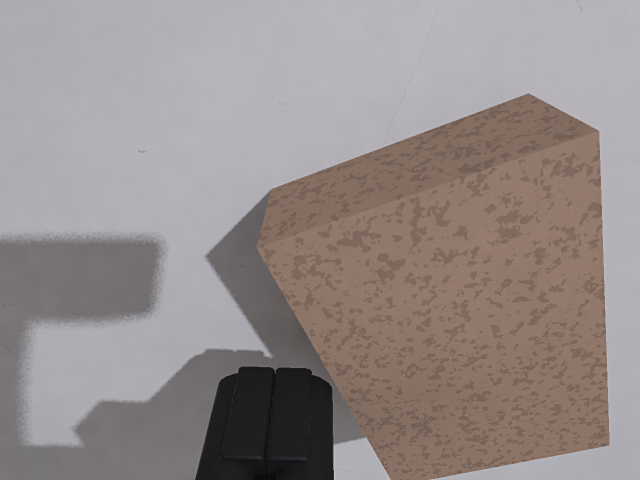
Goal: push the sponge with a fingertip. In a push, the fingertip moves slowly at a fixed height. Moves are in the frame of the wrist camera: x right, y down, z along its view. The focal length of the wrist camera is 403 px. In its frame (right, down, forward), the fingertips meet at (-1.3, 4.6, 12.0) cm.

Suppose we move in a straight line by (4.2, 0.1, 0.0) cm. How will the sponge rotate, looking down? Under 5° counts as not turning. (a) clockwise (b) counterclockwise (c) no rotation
b

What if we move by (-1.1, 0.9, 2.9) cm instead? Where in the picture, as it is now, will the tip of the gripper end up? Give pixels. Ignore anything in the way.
(256, 387)

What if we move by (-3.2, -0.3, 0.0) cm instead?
(168, 384)
